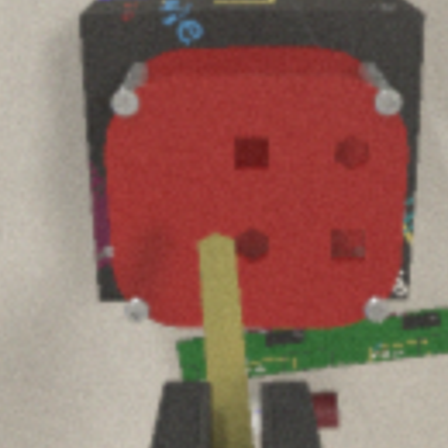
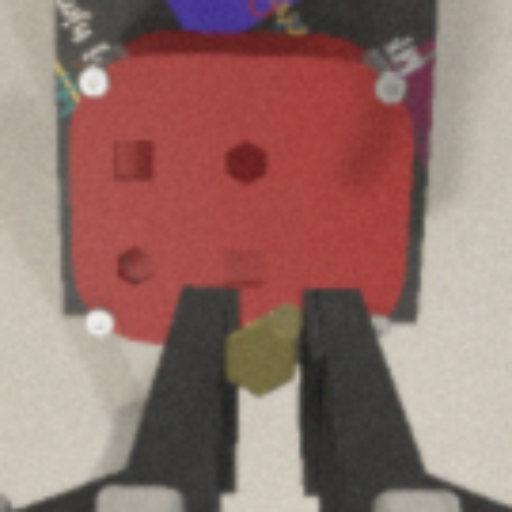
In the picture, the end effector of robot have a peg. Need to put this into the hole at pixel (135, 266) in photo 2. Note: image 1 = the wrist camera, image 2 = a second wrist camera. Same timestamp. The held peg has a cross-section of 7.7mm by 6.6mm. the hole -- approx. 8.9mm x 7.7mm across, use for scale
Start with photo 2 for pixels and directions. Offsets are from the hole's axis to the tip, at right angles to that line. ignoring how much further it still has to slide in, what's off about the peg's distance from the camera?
it's too close
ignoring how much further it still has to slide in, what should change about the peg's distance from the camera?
make it farther
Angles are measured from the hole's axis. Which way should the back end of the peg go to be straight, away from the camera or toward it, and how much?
Away from the camera, 20 degrees.
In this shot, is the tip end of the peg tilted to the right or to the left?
It's tilted to the right.
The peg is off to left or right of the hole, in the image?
Right
